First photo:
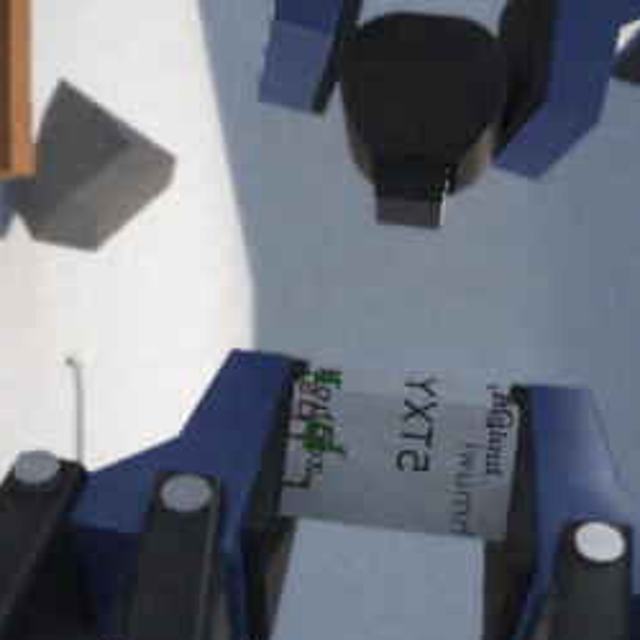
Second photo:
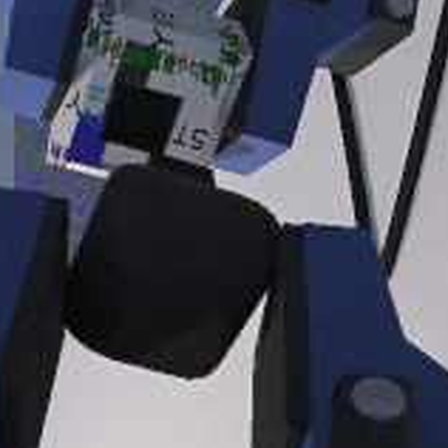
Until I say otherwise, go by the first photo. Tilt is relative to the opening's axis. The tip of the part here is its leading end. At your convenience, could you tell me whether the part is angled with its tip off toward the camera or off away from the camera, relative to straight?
Toward
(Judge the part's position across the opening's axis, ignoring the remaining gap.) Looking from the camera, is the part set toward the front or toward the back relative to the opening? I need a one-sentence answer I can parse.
It is set toward the front.
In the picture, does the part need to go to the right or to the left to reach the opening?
It needs to go to the right.
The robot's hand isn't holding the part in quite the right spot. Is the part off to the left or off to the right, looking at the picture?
It's off to the left.
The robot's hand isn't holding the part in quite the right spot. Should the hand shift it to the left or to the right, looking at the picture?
It should shift it to the right.
